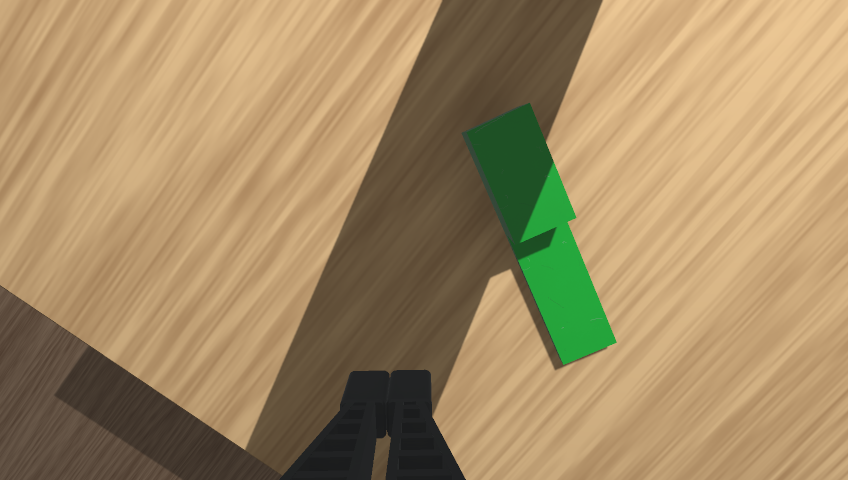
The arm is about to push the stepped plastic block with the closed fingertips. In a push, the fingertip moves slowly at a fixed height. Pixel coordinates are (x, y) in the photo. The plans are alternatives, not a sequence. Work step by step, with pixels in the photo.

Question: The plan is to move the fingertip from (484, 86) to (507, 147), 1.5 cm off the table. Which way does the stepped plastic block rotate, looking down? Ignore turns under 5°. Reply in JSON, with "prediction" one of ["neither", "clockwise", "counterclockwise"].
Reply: Center of mass: (529, 206)
The line of the push goes through the center of mass.
That leaves almost no lever to turn it.
Answer: {"prediction": "neither"}

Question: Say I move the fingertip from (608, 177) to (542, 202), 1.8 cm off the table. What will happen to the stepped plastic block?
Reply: Center of mass: (529, 206)
The line of the push goes through the center of mass.
That leaves almost no lever to turn it.
Answer: It slides along with almost no turn.
